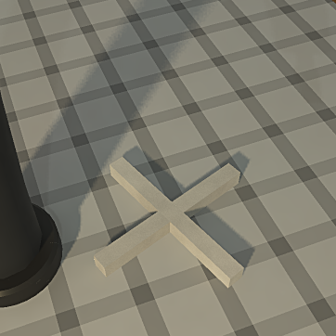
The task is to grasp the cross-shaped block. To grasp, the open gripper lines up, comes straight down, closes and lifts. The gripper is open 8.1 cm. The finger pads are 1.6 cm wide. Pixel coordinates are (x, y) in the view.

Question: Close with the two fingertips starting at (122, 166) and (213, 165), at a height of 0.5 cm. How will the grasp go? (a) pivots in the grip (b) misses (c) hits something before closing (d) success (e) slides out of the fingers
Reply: c
